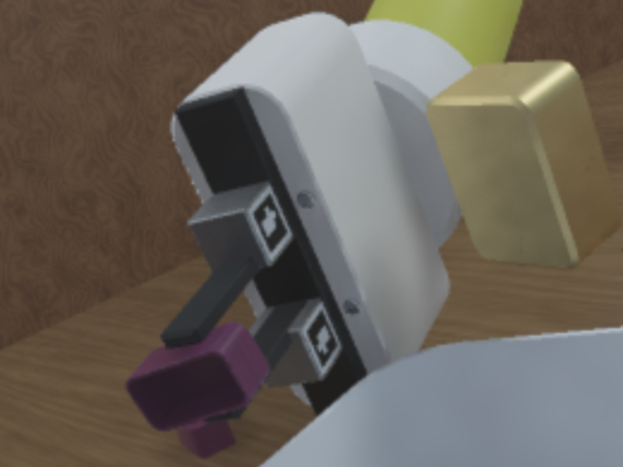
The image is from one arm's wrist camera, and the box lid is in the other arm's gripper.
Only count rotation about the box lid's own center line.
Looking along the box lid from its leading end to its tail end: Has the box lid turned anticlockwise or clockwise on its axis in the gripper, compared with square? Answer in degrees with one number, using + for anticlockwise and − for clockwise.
8
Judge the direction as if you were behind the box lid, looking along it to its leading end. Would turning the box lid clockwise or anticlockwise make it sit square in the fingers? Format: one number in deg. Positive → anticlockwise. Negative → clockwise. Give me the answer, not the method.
8
